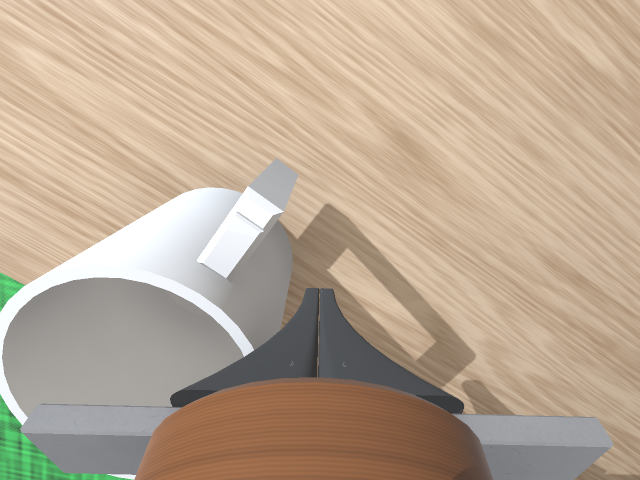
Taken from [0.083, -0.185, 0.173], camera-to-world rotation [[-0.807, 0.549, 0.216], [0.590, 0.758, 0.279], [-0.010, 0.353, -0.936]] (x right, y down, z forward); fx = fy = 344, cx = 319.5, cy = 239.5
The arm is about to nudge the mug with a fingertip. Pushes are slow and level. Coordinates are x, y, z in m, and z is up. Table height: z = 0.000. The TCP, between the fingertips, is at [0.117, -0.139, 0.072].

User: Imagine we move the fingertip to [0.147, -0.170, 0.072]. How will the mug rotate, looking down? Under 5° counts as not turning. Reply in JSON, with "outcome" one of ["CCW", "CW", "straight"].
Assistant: {"outcome": "CCW"}

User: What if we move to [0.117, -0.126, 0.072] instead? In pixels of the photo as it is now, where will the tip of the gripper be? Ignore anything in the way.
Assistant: [342, 320]

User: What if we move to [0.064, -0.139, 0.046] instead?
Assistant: [435, 185]

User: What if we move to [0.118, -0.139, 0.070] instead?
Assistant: [317, 292]

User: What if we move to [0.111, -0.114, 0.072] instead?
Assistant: [378, 336]

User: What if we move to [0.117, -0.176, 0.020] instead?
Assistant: [273, 177]

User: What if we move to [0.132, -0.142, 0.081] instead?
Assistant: [277, 325]
